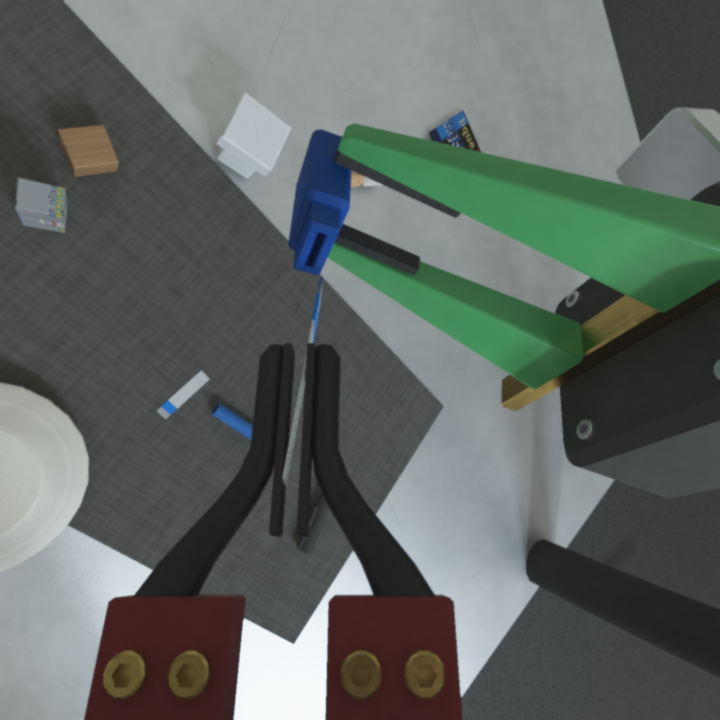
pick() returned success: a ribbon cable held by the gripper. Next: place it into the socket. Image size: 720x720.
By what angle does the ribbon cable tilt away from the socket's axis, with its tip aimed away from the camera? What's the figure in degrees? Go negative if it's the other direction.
-1

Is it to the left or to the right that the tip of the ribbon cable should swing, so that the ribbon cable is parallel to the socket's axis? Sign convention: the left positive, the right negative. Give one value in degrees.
4

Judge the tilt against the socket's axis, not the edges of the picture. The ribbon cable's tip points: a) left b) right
b

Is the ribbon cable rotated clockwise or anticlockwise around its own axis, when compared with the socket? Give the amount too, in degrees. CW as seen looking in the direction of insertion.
13° anticlockwise

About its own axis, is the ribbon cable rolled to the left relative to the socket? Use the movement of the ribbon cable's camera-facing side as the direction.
yes

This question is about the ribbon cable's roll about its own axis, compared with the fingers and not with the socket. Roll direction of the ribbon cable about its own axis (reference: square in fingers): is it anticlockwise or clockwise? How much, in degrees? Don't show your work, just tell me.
8° clockwise

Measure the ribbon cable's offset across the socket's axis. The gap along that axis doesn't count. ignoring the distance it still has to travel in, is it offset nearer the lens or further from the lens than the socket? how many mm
further from the lens, 11 mm

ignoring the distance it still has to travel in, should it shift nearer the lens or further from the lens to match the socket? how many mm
nearer the lens, 11 mm

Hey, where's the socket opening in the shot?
[314, 251]

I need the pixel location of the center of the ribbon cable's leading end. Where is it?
[320, 290]

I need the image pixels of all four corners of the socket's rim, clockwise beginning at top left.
[318, 233], [326, 235], [312, 268], [304, 266]

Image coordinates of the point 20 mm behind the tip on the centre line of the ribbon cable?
[303, 378]

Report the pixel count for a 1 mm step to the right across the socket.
5.6

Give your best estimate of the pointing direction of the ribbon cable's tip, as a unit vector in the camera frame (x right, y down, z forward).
[0.10, -0.87, 0.49]

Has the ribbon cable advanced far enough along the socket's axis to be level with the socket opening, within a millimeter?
yes

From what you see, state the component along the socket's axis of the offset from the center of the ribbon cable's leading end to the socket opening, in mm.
0

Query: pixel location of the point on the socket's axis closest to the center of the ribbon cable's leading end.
[314, 252]

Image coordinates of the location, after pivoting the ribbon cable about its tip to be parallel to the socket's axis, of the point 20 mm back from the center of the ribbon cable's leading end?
[312, 379]

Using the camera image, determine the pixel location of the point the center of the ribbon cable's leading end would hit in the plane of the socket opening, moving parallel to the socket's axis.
[320, 289]
